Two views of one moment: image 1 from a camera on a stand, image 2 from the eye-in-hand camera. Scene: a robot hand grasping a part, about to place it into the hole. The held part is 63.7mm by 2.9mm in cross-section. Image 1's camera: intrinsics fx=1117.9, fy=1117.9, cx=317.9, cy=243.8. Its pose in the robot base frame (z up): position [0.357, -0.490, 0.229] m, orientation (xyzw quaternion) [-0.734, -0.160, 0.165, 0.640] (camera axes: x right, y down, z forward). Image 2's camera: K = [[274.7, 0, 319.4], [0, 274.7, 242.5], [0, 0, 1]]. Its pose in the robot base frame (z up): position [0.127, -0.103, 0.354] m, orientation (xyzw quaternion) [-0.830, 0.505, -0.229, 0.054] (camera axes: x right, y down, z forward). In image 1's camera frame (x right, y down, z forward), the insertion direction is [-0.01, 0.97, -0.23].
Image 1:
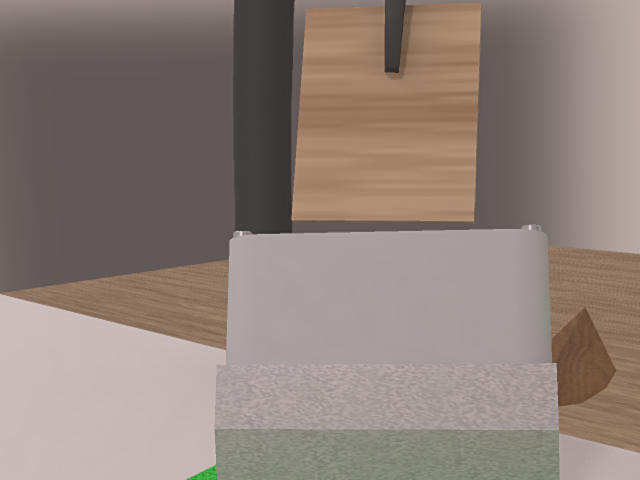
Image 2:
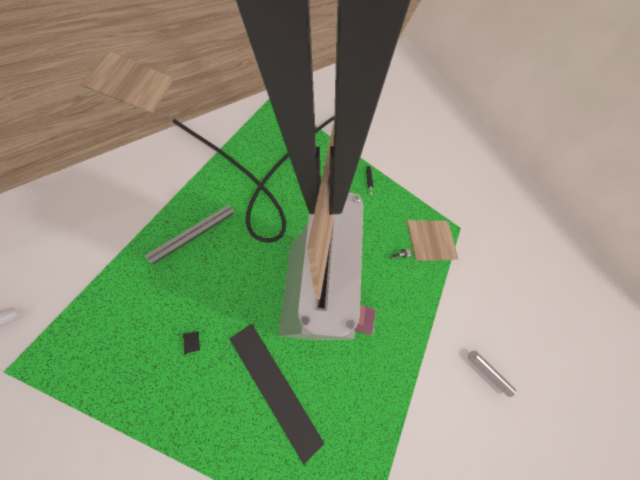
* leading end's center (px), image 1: (381, 222)
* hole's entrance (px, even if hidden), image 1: (373, 246)
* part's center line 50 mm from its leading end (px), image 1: (388, 85)
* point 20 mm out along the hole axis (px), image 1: (373, 191)
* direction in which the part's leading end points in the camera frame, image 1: [-0.06, 0.97, -0.22]
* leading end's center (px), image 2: (325, 253)
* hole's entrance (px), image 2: (325, 261)
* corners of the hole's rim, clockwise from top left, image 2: (325, 219), (331, 220), (324, 308), (317, 307)
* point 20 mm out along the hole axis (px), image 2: (324, 251)
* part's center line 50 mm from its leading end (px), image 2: (325, 216)
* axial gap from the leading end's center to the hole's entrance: 9 mm
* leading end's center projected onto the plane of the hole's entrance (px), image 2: (325, 257)
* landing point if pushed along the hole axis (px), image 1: (381, 246)
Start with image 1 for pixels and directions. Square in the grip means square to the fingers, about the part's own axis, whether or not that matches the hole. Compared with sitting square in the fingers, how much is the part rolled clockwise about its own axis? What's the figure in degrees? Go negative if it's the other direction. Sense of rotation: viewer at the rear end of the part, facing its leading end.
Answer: 10
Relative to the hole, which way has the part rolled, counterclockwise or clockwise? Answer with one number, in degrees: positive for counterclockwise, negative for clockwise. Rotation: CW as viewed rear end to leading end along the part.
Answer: -5
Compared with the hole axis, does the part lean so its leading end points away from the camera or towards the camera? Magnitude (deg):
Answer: 0°
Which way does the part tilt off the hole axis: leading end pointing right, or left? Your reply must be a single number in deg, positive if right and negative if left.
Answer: -3
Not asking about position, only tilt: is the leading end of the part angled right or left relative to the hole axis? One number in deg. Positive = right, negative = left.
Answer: -3
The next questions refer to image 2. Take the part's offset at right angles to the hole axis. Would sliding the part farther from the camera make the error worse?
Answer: Yes
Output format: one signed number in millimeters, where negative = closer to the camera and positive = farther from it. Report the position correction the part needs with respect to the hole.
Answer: -3
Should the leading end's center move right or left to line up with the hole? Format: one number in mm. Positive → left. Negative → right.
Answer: 1
